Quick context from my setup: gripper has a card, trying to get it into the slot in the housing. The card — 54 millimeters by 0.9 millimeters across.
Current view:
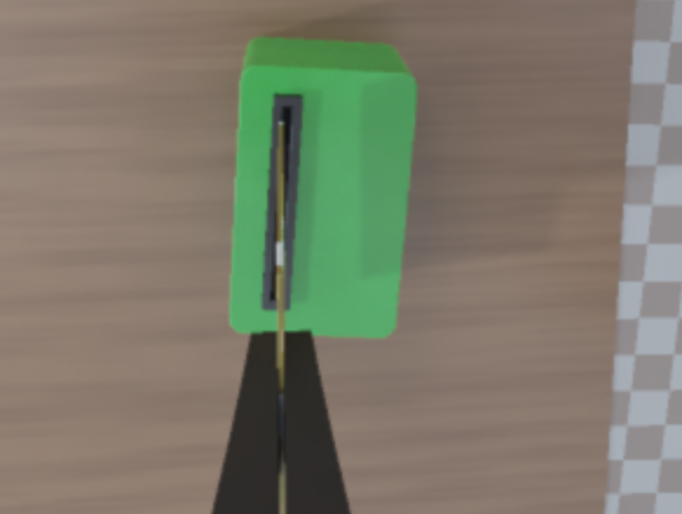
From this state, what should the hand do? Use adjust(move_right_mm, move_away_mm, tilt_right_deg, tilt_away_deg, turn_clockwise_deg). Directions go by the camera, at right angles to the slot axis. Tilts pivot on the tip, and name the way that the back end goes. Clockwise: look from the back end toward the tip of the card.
adjust(0.0, 0.3, 0, 0, 4)
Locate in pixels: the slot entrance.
[281, 207]
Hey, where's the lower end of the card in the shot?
[281, 223]
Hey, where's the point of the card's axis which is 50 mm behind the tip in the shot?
[282, 319]
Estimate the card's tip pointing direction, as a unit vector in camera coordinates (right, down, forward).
[-0.06, -0.22, 0.97]
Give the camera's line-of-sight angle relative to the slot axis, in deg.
22°
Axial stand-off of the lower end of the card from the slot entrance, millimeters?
12 mm
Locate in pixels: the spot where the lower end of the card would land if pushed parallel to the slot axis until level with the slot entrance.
[281, 206]
